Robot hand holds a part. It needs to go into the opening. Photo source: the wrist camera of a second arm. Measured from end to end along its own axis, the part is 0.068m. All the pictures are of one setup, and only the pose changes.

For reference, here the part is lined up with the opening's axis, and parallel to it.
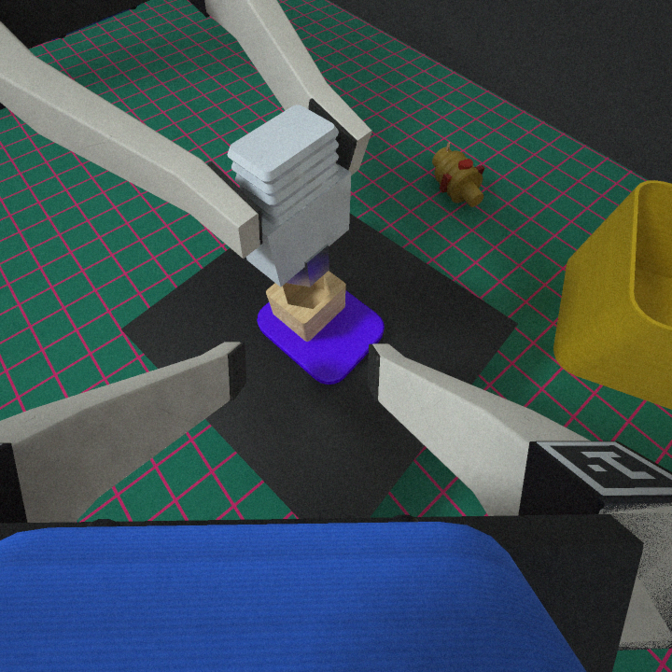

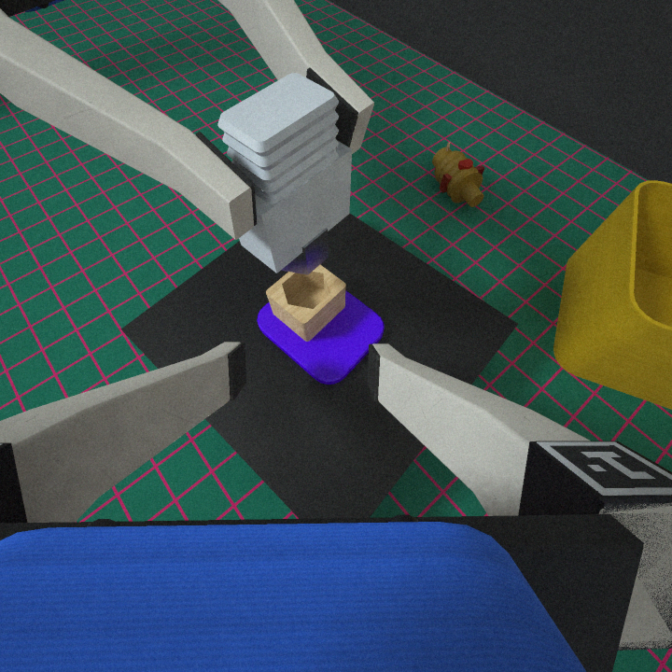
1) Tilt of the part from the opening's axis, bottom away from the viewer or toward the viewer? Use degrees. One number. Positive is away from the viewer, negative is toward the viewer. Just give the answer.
0
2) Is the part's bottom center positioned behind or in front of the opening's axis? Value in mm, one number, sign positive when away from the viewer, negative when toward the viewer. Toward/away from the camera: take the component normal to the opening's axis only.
0.1
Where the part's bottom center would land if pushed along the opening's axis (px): (305, 288)
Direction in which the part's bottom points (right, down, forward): [-0.01, 0.43, 0.90]

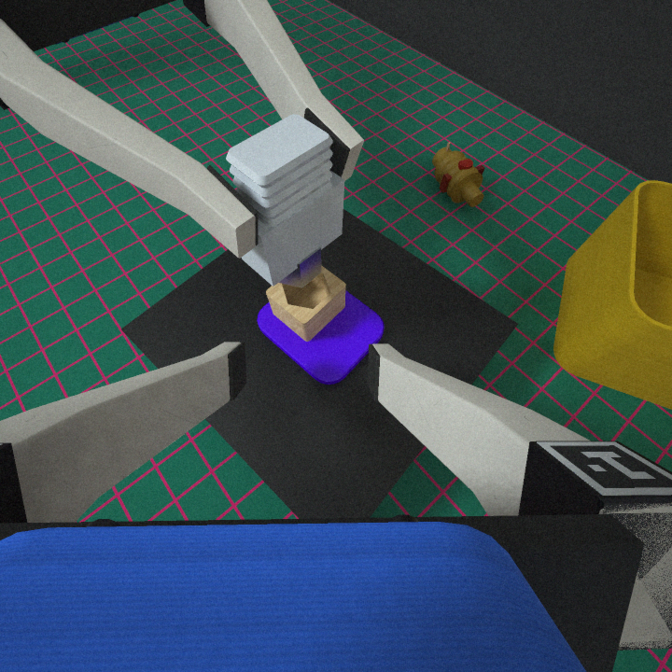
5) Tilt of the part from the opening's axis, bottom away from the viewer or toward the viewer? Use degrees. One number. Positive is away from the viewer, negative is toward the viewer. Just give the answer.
0
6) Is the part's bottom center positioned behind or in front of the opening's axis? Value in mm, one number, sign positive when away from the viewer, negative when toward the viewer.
3.7
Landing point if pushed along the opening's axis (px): (299, 284)
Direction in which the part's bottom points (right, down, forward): [-0.03, 0.44, 0.90]

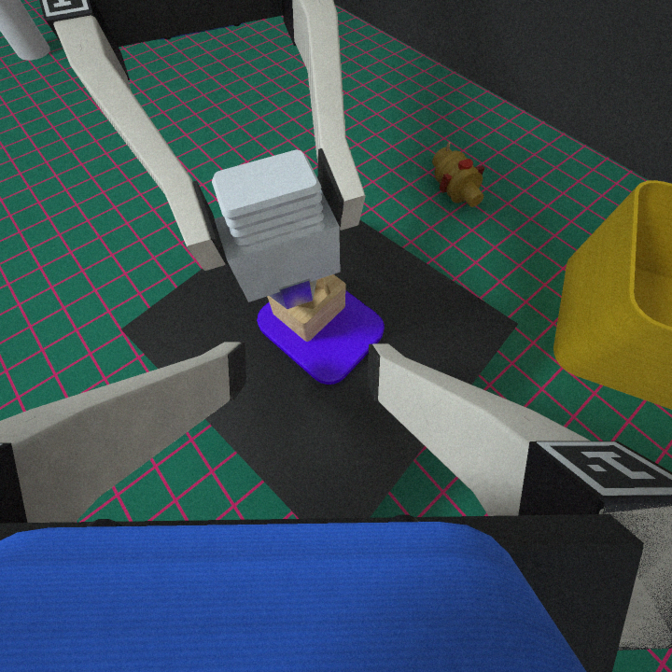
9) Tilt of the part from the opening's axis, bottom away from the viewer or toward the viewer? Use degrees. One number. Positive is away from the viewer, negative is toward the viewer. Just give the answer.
2
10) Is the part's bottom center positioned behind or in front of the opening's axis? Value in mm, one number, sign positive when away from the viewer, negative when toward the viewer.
-5.6
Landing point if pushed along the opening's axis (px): (295, 298)
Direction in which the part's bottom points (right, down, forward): [0.01, 0.39, 0.92]

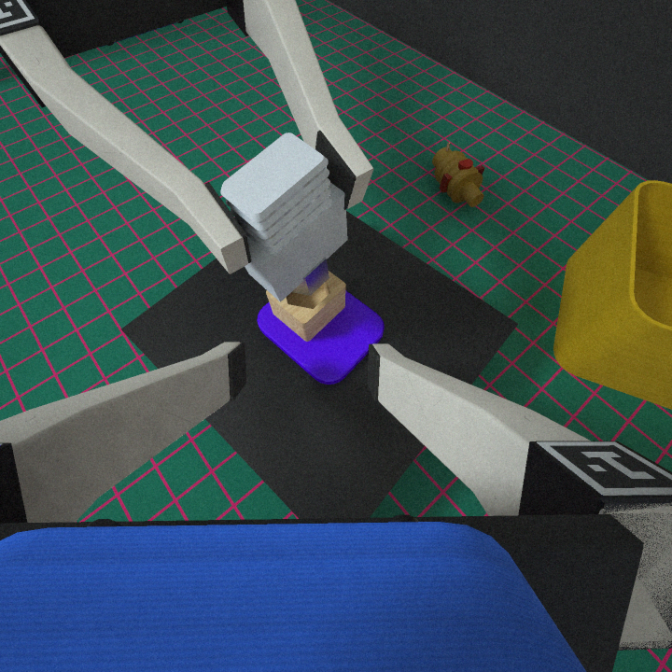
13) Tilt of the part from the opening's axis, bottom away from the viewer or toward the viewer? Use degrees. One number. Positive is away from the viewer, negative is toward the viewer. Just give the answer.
6
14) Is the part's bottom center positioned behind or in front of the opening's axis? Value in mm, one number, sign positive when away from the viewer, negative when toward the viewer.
-0.1
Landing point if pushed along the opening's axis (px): (306, 288)
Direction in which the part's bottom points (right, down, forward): [0.05, 0.32, 0.95]

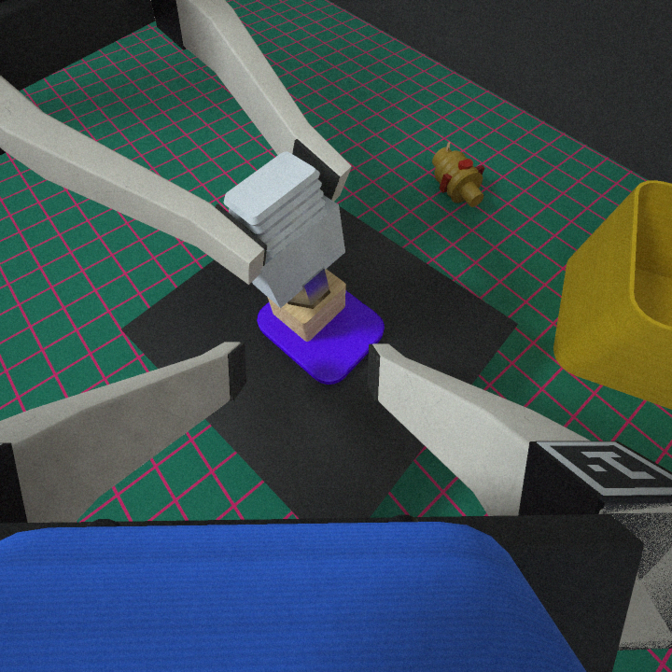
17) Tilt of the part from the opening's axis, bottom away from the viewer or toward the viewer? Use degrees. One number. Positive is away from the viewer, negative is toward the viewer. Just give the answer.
-1
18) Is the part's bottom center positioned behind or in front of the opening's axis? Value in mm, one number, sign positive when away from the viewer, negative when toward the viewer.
0.1
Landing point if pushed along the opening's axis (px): (306, 288)
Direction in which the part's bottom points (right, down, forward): [0.11, 0.43, 0.90]
